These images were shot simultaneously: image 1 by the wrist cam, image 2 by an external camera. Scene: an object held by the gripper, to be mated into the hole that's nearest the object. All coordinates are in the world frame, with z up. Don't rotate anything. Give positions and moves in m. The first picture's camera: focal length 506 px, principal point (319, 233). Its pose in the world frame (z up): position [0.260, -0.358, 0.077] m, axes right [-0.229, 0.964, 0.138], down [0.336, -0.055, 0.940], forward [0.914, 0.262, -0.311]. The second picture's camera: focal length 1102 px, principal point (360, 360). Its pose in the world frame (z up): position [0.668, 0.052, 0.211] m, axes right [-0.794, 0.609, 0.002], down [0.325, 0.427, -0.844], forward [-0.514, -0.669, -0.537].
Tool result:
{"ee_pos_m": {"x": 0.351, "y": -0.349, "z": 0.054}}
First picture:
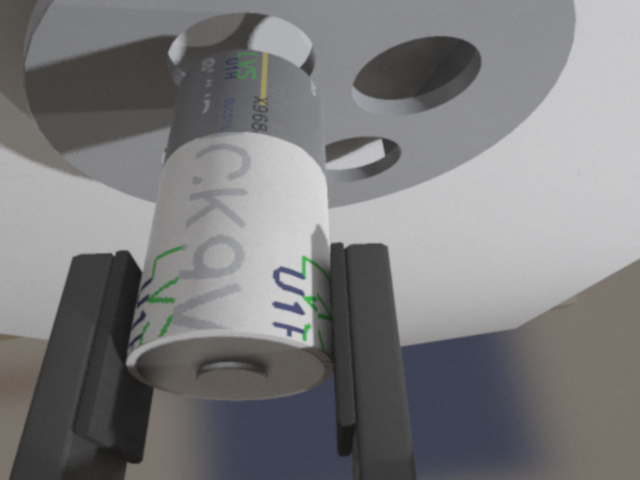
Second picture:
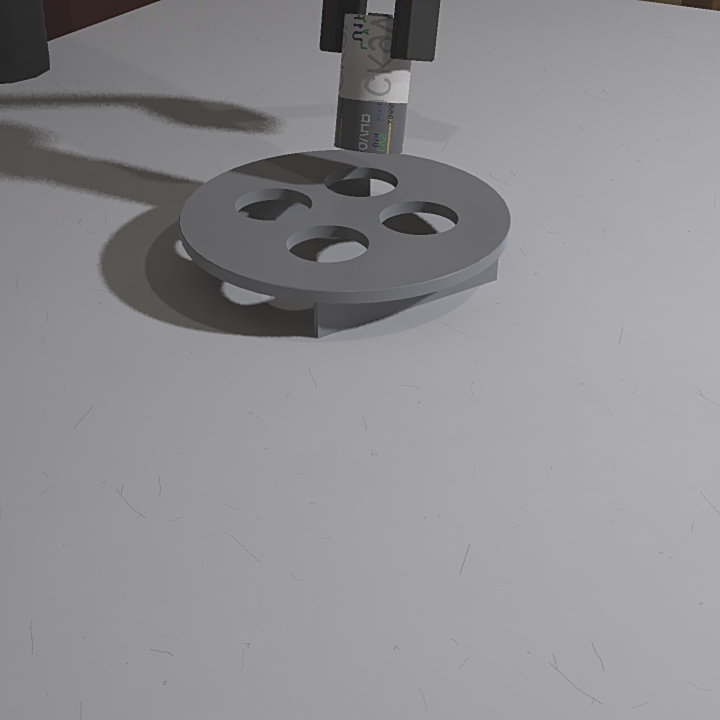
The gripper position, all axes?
{"x": 0.351, "y": -0.349, "z": 0.054}
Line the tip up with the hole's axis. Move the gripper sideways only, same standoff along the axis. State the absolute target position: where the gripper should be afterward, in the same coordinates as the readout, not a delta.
{"x": 0.355, "y": -0.349, "z": 0.054}
